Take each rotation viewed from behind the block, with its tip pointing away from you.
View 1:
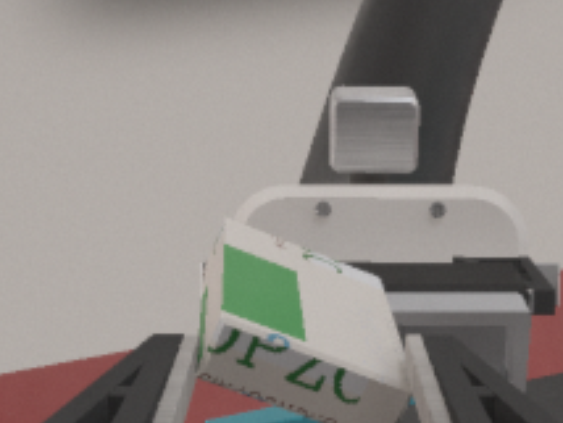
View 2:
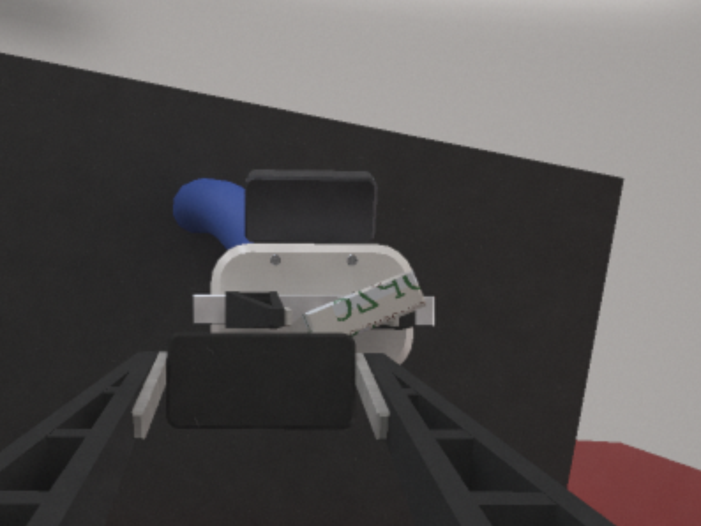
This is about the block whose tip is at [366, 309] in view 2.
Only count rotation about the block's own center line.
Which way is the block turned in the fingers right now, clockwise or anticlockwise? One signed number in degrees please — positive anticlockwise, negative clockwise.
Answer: -23
